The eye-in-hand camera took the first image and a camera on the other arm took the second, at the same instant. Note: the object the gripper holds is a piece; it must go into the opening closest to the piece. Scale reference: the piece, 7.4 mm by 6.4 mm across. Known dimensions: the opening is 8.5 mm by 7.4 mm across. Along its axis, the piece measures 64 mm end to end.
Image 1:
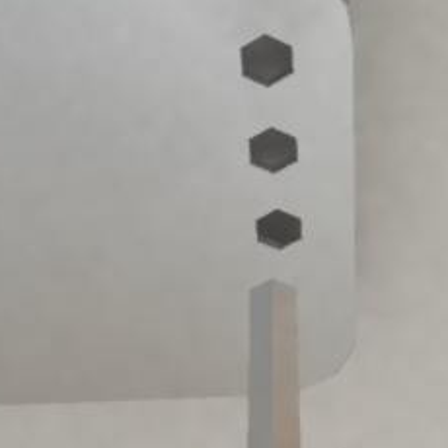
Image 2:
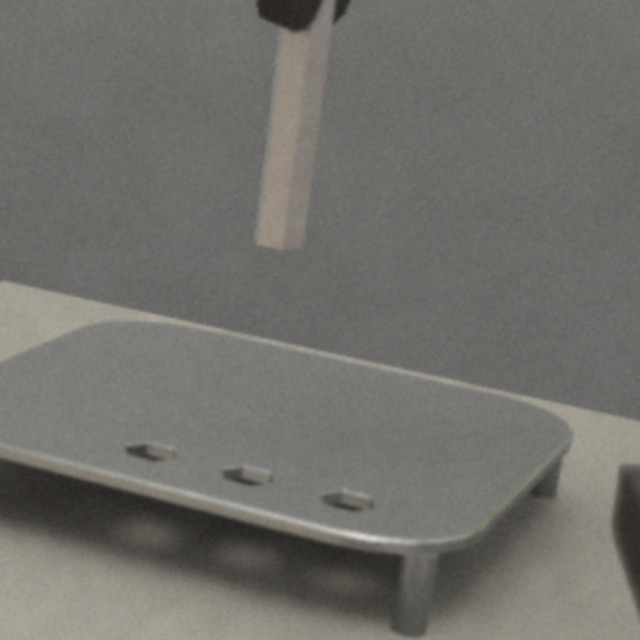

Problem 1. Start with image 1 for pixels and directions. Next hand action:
It's lined up and straight, so push it straight in.
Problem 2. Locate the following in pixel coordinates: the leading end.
(273, 298)
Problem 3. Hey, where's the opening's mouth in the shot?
(273, 151)
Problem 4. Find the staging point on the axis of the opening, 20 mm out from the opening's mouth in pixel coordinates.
(272, 231)
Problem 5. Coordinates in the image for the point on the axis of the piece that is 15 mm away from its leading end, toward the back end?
(274, 375)
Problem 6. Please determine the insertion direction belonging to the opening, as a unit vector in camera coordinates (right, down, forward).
[-0.02, -0.75, 0.66]
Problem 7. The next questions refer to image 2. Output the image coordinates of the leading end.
(278, 244)
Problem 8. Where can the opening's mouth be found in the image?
(247, 475)
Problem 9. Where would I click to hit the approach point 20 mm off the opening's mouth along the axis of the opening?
(264, 344)
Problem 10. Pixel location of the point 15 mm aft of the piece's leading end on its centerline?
(291, 138)
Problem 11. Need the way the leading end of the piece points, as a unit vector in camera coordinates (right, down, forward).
[-0.09, 0.94, 0.34]
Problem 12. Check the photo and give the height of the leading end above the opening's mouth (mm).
34.8 mm
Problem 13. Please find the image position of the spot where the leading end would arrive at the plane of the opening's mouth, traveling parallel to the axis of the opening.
(248, 476)
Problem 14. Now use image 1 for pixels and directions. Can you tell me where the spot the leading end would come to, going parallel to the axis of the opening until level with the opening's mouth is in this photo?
(274, 150)
